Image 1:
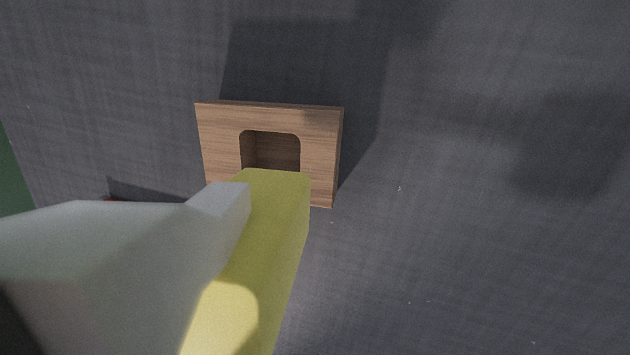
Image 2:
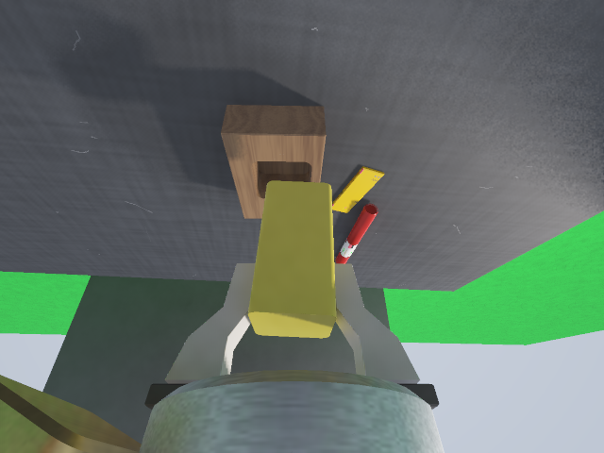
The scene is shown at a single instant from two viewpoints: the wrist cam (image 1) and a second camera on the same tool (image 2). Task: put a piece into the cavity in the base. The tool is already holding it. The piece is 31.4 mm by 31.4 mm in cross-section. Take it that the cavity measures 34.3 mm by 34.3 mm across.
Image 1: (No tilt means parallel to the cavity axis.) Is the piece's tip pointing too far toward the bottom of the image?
Yes
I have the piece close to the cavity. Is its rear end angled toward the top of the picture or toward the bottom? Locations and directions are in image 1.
Top
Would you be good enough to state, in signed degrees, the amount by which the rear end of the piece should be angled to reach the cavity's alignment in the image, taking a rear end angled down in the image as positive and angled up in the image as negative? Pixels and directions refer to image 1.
+2°
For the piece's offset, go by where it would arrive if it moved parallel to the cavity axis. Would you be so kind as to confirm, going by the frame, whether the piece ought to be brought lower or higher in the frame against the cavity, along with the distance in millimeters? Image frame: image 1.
Higher, 10.1 mm
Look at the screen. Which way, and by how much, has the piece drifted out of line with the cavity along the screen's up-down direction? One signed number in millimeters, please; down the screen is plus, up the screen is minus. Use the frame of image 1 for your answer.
+10.1 mm
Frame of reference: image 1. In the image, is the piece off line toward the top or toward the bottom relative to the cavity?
Toward the bottom
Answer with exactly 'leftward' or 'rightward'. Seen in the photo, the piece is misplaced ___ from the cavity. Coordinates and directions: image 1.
rightward
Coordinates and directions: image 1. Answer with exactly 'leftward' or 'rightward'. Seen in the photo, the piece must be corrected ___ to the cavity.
leftward
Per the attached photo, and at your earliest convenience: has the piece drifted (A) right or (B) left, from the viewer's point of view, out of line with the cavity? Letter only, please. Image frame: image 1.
A
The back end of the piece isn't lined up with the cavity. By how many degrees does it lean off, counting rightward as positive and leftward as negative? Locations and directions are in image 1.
+4°
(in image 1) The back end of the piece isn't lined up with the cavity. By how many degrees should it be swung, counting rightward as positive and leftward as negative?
-4°
